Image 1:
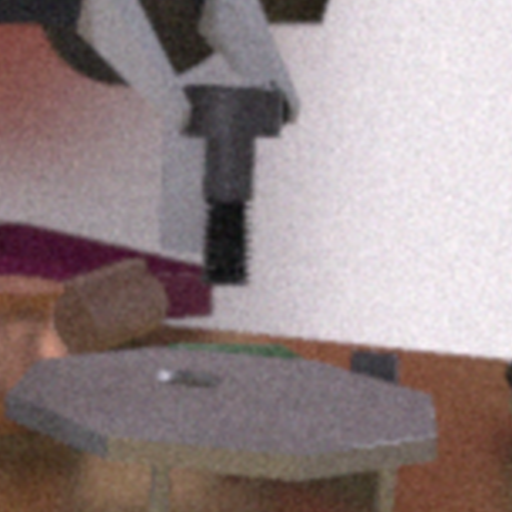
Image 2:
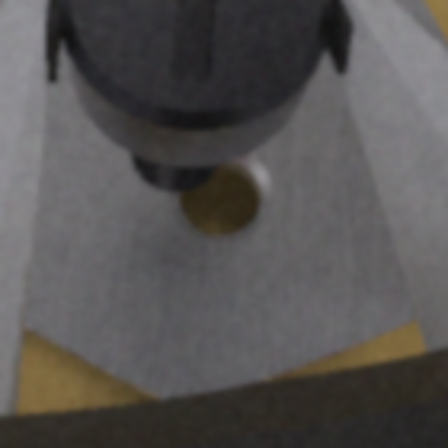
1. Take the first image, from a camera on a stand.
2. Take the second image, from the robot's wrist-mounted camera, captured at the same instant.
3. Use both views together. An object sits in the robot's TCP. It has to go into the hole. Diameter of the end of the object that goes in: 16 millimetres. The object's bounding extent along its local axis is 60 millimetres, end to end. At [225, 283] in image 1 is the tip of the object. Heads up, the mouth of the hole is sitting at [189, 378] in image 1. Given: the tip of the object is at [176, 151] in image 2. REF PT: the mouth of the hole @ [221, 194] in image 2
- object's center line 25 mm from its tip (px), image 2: [183, 103]

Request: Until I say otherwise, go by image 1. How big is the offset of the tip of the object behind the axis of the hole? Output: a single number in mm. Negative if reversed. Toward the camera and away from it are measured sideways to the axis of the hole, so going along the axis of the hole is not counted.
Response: +5.1

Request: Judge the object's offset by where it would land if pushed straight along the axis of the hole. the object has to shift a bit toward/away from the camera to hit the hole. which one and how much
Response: toward, 5.1 mm
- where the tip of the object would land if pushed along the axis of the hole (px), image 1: [219, 377]
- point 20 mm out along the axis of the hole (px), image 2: [230, 162]

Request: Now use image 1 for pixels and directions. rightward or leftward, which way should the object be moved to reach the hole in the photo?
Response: leftward

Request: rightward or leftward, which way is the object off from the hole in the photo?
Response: rightward

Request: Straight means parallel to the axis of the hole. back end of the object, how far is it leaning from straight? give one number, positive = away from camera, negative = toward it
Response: +4°

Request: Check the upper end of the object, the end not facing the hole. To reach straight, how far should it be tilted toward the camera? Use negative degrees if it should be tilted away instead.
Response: 4°
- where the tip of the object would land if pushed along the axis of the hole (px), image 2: [171, 200]

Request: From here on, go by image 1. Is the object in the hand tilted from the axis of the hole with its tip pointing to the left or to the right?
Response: right

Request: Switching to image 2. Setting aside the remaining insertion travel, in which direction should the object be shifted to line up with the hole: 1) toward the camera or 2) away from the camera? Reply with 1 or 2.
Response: 2

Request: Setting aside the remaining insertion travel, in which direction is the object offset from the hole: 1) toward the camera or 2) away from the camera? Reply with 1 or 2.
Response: 1
